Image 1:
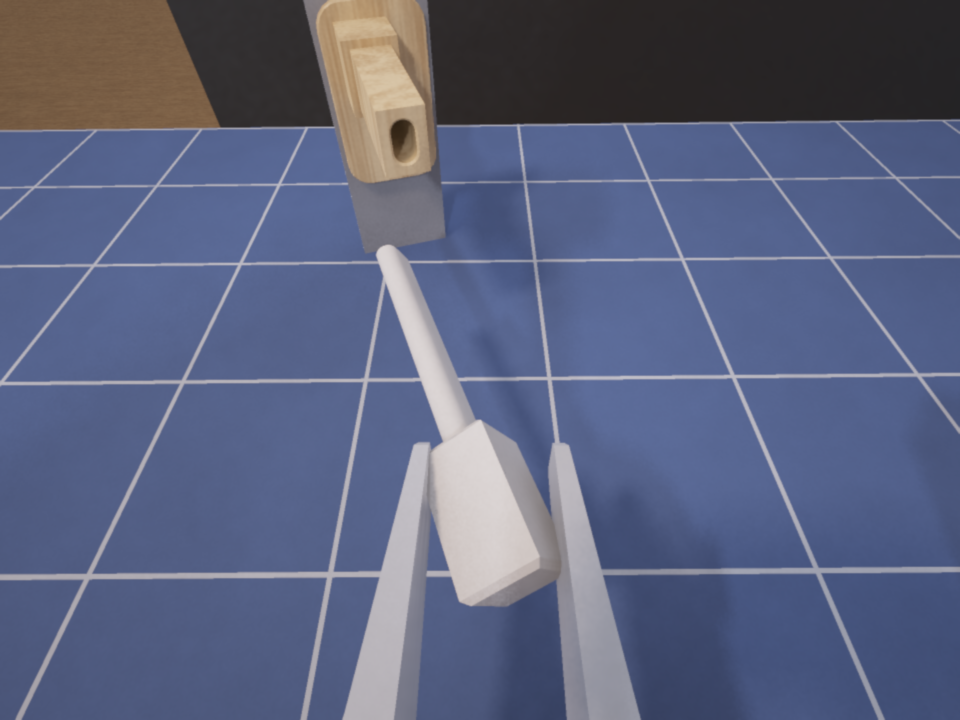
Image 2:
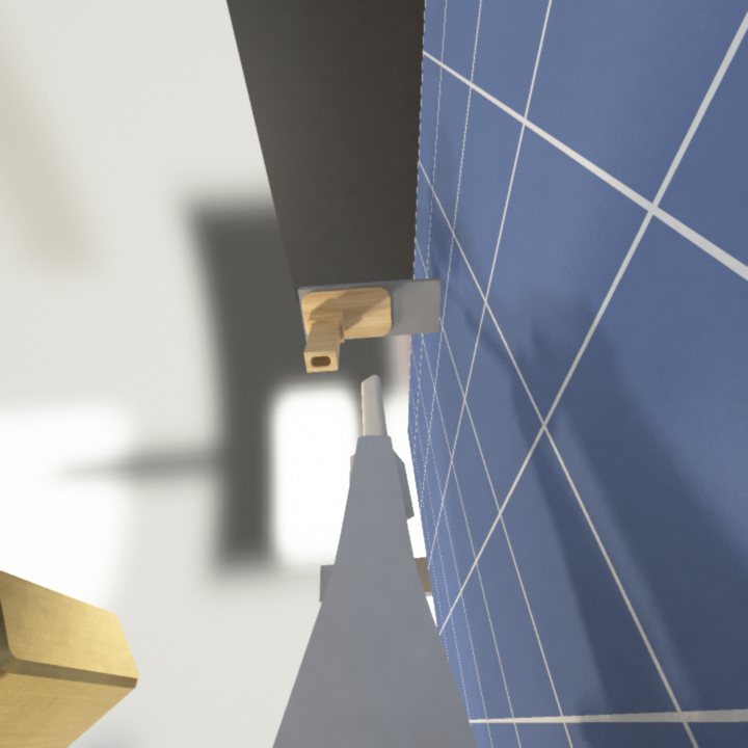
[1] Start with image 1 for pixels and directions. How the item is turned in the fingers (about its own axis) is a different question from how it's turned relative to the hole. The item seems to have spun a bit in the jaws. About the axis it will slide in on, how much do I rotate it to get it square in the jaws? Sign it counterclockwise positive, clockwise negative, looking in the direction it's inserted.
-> -30°
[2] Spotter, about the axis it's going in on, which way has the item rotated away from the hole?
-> Counterclockwise
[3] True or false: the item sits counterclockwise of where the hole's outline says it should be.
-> True.
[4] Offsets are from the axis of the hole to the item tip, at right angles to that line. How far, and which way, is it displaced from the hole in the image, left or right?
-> 12 mm left
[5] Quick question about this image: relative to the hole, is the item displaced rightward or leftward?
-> It's displaced leftward.
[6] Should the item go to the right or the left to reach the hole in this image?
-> The right
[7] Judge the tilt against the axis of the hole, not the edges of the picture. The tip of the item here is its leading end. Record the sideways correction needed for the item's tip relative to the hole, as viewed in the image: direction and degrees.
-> Right, 2°
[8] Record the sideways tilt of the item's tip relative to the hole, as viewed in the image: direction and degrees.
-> Left, 2°
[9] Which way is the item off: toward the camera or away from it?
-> Away from the camera, 21 mm.
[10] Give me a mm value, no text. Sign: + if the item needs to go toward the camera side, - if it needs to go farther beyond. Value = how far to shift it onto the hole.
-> 21
